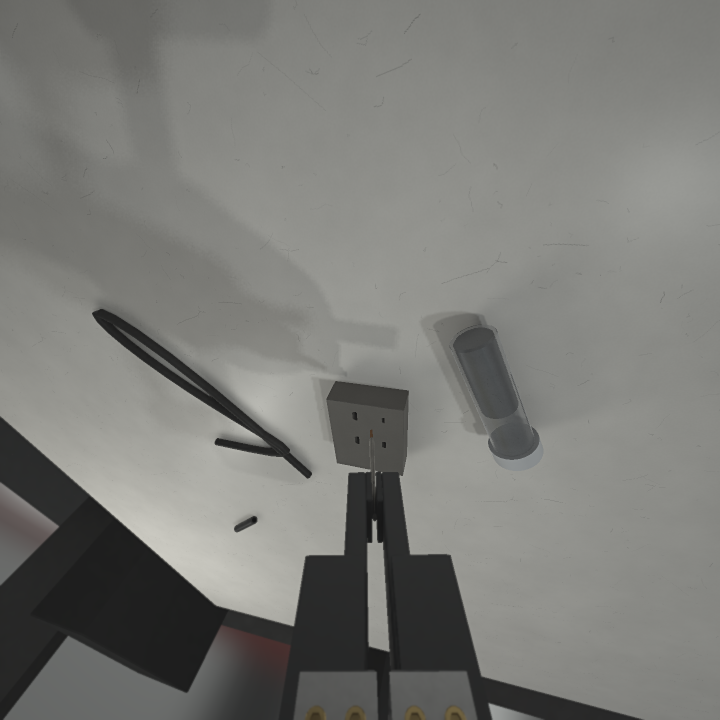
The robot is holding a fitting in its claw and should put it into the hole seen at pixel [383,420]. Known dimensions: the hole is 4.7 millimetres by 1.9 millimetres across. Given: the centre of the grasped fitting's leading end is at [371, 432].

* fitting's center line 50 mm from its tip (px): [374, 504]
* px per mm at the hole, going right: 1.5
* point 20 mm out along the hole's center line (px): [376, 444]
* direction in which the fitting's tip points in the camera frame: [0.01, -0.41, 0.91]
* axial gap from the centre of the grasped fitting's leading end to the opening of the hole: 27 mm
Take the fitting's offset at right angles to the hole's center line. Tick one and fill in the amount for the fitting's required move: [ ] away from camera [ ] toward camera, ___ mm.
Away from camera, 18 mm
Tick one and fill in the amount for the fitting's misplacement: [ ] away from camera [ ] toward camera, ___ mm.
Toward camera, 18 mm
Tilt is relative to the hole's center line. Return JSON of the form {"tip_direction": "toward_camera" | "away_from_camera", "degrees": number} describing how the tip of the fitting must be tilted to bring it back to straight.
{"tip_direction": "toward_camera", "degrees": 15}
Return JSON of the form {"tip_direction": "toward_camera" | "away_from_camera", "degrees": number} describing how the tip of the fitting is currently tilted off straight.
{"tip_direction": "away_from_camera", "degrees": 15}
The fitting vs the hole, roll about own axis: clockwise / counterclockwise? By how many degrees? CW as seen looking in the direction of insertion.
Hard to tell from this view: somewhere between 23 degrees clockwise and 31 degrees counterclockwise. A closer look or another angle would help.
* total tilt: 19 degrees
